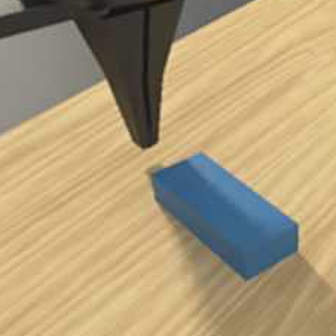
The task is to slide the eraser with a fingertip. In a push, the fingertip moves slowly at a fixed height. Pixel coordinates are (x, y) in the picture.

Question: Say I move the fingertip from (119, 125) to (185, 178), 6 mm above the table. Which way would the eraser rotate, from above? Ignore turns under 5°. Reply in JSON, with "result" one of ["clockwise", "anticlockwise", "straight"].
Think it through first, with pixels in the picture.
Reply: In the picture, it goes mostly right.
The center of mass is at (222, 211).
The push's line passes through the center of mass.
Pushing right, through the center of mass, slides it with almost no turn.
Answer: {"result": "straight"}
